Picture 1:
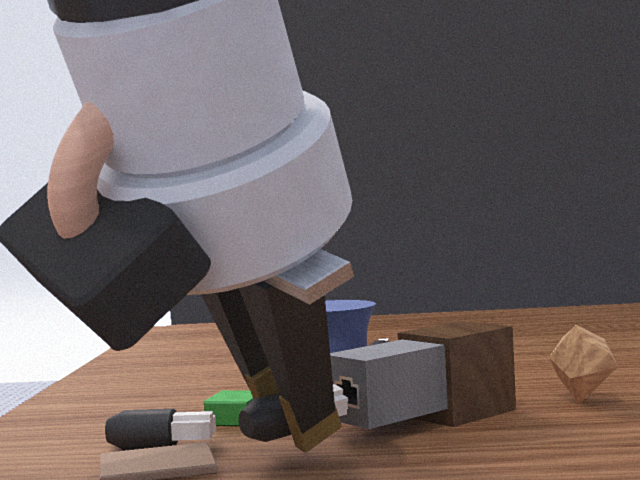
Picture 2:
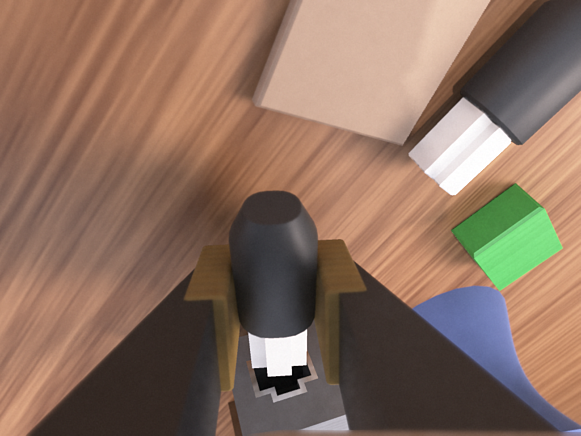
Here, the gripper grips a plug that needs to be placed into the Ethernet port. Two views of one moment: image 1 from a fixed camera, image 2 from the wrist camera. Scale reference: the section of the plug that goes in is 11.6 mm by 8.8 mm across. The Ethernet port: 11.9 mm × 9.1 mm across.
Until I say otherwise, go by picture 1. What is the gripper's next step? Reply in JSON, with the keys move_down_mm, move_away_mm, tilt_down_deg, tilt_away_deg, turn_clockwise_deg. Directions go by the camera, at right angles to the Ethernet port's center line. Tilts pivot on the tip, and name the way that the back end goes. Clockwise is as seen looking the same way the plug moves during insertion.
{"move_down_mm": -1.3, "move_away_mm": -0.4, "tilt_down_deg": -1, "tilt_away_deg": -3, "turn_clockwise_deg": -14}
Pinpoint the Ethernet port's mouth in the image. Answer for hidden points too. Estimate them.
(346, 394)
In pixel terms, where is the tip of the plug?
(338, 400)
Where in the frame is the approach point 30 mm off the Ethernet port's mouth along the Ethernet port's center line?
(283, 408)
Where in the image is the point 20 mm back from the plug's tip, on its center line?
(294, 411)
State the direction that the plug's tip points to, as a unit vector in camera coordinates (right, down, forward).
[0.80, -0.12, 0.58]
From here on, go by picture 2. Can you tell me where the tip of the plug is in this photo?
(278, 354)
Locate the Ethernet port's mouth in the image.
(281, 369)
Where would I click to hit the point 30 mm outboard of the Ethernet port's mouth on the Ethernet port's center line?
(272, 282)
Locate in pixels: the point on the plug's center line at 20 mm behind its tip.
(275, 292)
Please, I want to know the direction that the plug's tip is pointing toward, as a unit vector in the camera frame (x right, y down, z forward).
[0.01, 0.78, 0.63]
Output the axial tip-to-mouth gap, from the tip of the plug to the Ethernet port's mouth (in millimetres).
4.3
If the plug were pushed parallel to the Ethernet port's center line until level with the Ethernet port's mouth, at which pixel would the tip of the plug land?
(279, 364)
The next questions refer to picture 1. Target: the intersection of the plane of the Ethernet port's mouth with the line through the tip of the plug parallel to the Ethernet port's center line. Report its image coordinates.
(347, 398)
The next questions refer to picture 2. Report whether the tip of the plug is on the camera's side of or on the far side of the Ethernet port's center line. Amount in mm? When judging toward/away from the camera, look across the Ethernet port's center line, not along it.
1.4 mm to the far side
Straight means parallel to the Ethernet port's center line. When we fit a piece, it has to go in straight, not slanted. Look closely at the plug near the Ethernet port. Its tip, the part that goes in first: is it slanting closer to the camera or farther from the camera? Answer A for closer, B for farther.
A
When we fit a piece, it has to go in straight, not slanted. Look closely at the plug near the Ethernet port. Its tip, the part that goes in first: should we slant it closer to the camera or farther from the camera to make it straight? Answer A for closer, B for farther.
B
